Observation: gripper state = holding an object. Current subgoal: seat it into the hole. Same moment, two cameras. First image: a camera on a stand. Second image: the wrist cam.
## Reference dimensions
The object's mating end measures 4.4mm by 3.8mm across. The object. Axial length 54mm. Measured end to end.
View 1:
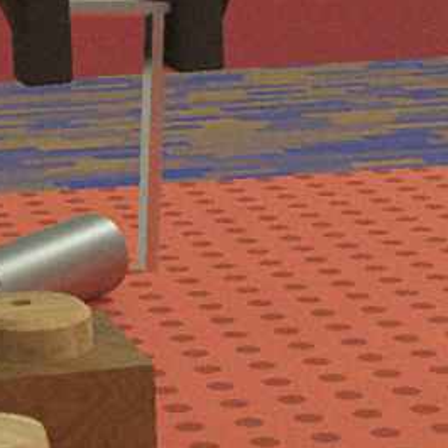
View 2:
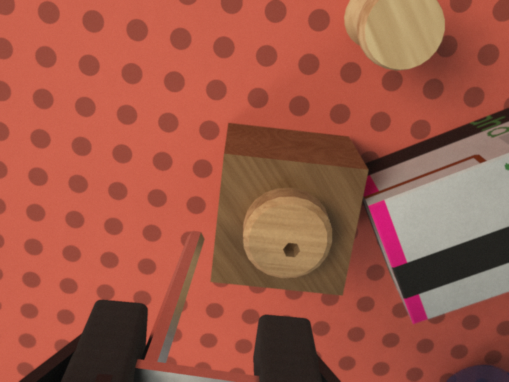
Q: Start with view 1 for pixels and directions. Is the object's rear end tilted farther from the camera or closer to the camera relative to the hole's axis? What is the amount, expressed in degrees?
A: 1 deg farther

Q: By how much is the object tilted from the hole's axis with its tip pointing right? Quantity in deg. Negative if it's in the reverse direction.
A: -4

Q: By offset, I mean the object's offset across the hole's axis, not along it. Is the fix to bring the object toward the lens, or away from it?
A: Toward the lens, 3 mm.

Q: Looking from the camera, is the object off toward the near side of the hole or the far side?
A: Far side

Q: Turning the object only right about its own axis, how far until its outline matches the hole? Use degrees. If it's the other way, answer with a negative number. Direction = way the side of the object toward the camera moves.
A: 0

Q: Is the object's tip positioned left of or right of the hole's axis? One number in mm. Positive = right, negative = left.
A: +25

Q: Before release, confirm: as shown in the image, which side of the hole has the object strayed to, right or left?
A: Right
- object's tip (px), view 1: (147, 270)
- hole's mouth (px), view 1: (20, 302)
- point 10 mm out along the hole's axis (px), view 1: (18, 252)
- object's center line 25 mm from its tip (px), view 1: (151, 144)
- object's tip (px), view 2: (196, 237)
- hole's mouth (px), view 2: (291, 250)
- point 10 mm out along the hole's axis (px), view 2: (294, 268)
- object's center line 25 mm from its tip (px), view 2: (178, 289)
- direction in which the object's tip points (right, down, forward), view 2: [0.07, -0.35, 0.93]
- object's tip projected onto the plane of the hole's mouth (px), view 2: (198, 228)
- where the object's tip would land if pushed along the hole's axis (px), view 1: (148, 295)

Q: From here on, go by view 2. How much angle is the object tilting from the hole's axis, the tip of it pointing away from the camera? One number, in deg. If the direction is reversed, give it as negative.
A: 0
